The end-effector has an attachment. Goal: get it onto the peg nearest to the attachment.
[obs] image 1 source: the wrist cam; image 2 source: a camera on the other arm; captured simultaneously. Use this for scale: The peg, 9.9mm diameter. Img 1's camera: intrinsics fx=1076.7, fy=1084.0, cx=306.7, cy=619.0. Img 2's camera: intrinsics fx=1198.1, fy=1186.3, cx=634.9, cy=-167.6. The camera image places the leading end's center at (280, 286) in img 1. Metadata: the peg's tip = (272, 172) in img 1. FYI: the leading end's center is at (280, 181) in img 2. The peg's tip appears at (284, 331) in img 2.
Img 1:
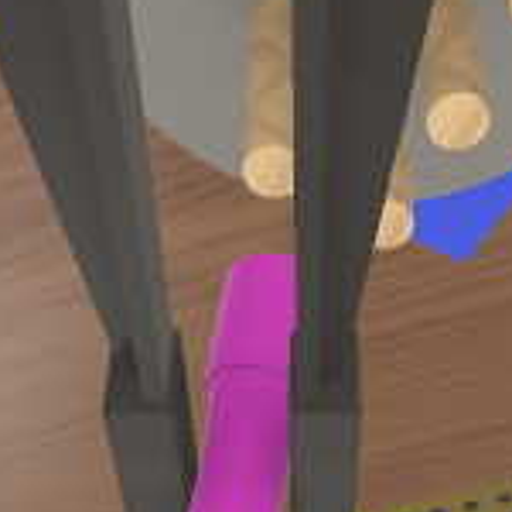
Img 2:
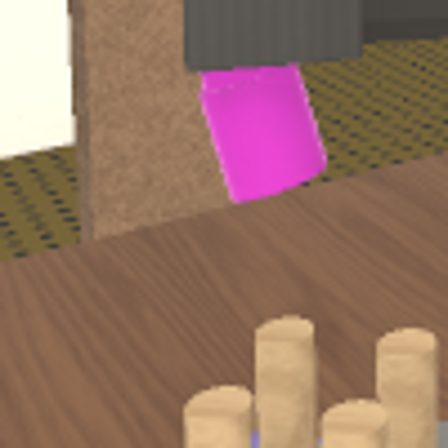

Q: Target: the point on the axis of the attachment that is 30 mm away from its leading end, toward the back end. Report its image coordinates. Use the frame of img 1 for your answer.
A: (244, 464)
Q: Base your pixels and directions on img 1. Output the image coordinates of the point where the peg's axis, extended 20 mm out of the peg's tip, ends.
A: (270, 253)
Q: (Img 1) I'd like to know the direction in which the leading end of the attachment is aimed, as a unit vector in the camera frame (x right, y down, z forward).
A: [0.16, -0.94, 0.30]
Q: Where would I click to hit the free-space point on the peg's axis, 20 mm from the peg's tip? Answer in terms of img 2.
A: (281, 220)
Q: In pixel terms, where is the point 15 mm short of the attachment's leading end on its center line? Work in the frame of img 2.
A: (254, 97)
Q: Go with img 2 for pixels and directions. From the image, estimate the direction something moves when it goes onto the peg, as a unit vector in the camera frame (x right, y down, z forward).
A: [0.00, 1.00, 0.10]
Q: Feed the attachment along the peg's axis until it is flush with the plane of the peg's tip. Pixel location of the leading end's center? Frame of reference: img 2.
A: (284, 336)
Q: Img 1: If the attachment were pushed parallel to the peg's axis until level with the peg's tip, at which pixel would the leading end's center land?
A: (282, 172)
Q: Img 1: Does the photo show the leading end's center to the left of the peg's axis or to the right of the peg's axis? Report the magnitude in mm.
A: Right, 1.6 mm
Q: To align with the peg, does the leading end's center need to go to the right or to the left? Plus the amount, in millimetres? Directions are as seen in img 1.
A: Left, 1.6 mm
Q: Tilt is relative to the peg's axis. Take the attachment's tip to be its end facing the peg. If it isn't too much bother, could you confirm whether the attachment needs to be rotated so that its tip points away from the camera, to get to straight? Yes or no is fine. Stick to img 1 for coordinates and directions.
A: Yes
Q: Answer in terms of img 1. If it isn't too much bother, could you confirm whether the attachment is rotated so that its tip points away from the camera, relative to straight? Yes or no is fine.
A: No
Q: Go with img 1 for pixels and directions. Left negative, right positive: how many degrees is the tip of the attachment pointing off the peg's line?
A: 9°
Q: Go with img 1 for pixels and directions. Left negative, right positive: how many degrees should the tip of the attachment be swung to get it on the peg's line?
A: -9°
